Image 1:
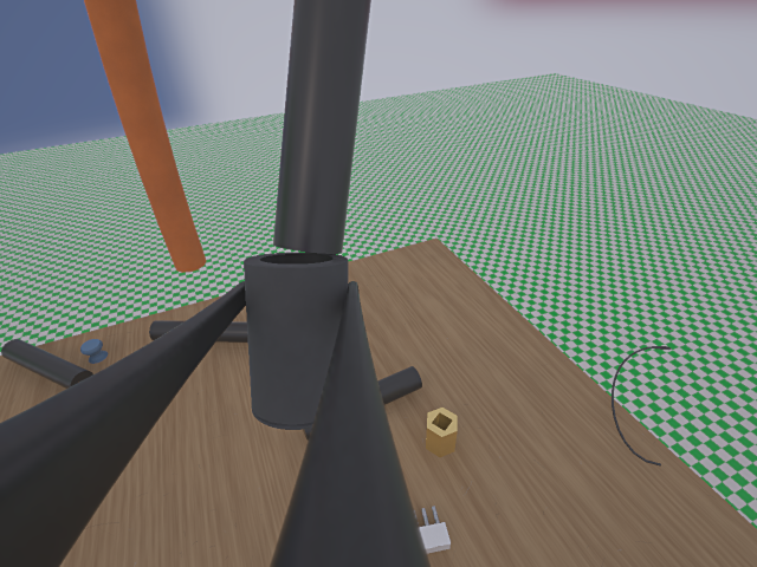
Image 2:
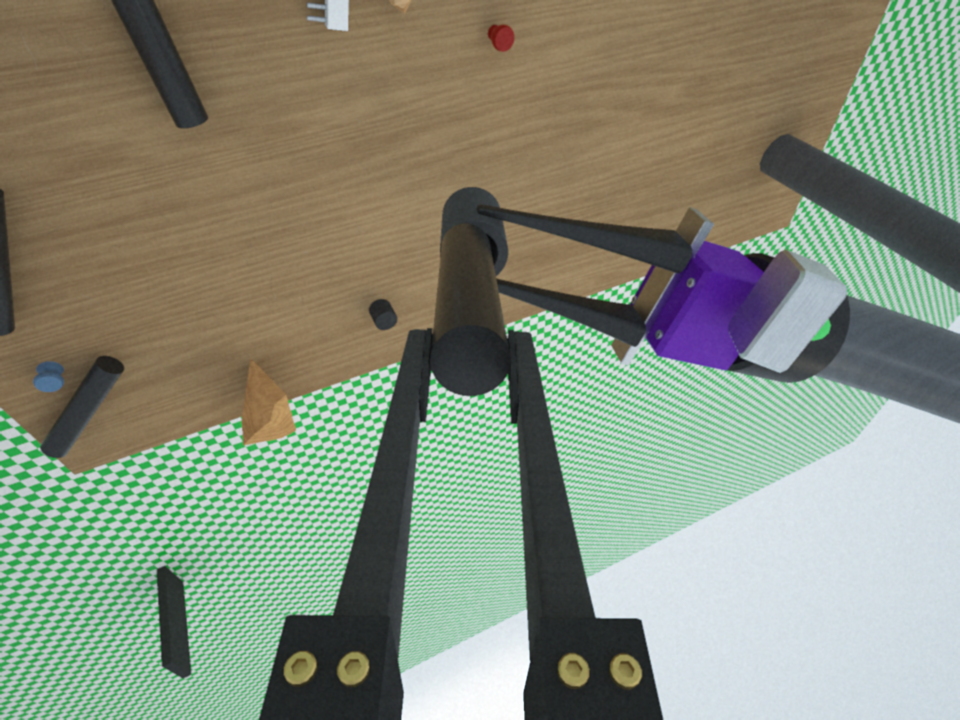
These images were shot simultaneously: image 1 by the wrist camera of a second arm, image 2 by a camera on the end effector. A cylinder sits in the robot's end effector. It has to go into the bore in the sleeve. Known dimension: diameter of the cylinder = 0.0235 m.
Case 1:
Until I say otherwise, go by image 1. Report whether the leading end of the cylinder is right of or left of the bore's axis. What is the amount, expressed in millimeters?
3.7 mm right
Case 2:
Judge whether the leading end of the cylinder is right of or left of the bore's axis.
Right
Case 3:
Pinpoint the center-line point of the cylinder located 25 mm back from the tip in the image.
(315, 173)
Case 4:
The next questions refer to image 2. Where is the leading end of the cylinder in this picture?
(465, 247)
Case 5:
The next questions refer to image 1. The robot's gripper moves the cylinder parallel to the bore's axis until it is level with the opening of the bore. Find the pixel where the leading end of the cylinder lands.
(308, 256)
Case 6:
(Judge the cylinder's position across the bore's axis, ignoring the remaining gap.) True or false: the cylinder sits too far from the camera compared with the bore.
True
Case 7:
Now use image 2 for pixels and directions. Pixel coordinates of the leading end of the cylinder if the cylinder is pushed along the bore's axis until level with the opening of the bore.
(465, 245)
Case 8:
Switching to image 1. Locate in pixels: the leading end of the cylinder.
(308, 248)
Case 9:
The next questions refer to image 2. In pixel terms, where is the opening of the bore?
(474, 253)
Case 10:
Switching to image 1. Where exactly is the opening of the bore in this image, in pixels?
(297, 258)
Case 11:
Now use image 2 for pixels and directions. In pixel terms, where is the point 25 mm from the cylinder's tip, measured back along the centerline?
(466, 263)
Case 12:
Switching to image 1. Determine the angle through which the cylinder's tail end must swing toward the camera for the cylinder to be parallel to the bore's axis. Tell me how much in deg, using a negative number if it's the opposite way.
1
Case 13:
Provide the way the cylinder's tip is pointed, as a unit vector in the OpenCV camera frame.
[-0.13, 0.98, 0.16]
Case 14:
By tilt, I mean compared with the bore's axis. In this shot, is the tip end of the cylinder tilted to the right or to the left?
It's tilted to the left.
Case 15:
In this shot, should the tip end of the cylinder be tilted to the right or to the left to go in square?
It should be tilted to the right.
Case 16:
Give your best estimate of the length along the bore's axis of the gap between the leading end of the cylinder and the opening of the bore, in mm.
2.7
